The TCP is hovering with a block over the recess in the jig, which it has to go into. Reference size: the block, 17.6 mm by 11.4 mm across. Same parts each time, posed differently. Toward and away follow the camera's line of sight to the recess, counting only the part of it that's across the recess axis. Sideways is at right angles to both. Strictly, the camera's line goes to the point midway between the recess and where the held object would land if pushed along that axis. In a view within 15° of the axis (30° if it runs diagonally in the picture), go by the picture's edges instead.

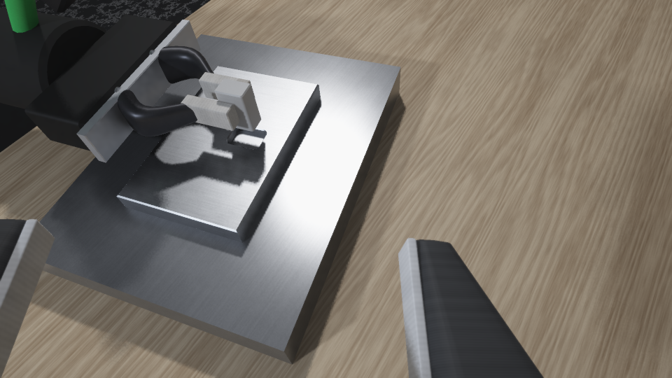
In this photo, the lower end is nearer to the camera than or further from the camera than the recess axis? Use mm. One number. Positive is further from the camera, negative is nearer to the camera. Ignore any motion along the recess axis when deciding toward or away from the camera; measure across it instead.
0.2
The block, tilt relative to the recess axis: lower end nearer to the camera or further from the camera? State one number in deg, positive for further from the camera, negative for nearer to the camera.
0
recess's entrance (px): (246, 136)

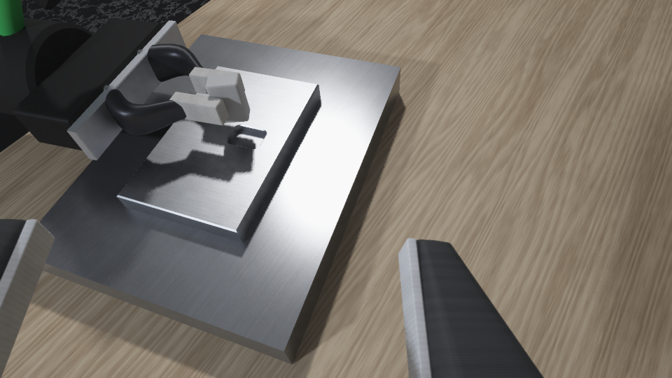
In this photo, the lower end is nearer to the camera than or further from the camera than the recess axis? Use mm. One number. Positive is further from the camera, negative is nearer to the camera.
7.3
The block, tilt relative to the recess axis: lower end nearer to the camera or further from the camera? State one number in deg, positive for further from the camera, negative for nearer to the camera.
-2
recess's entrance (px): (246, 136)

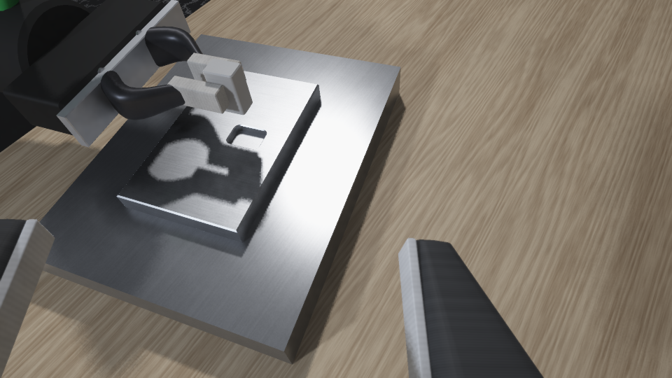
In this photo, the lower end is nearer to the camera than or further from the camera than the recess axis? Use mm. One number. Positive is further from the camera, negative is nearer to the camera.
0.0
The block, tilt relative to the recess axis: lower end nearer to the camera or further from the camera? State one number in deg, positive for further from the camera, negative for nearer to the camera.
0
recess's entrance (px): (246, 136)
